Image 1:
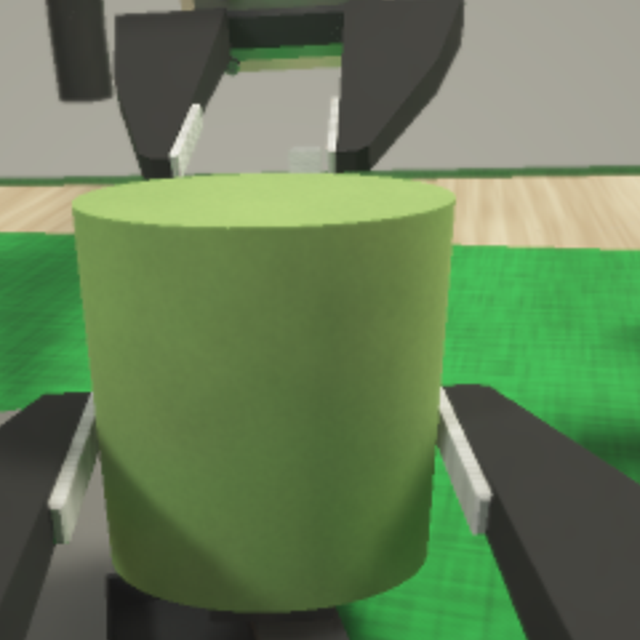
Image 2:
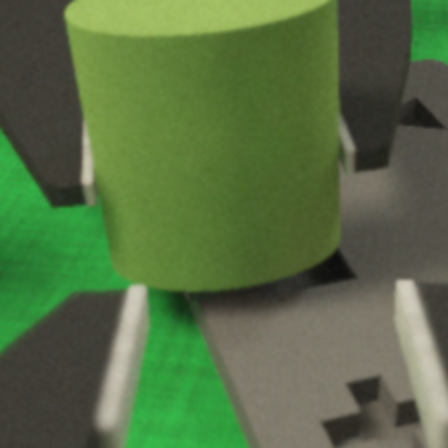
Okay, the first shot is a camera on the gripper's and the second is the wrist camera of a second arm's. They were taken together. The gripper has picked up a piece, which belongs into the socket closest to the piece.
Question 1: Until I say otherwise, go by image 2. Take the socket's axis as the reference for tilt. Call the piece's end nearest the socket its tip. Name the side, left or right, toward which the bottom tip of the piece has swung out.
right
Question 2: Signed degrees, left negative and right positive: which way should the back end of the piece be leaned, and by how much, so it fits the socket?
+2.7°
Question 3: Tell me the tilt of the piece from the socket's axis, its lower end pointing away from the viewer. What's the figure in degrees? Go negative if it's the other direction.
0.7
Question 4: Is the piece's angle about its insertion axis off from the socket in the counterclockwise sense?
No.
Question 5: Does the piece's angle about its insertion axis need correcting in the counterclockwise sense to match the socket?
Yes.
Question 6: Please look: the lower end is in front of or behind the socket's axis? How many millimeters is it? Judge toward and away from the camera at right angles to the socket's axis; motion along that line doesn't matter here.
4.5 mm in front
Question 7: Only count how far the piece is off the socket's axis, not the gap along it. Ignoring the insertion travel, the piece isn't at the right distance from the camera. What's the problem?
It's too close to the camera.
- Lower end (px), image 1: [270, 583]
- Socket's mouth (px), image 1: [177, 606]
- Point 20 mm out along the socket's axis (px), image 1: [161, 485]
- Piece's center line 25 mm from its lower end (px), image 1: [267, 429]
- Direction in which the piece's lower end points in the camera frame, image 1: [0.02, 0.91, 0.42]
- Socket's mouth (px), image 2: [293, 259]
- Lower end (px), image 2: [229, 271]
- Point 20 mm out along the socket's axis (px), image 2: [293, 172]
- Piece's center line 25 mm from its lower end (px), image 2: [218, 160]
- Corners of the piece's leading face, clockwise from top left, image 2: [185, 252], [263, 242], [274, 291], [191, 301]
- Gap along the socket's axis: 0.6 mm
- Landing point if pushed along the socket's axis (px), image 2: [229, 273]
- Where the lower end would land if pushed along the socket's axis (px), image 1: [270, 586]
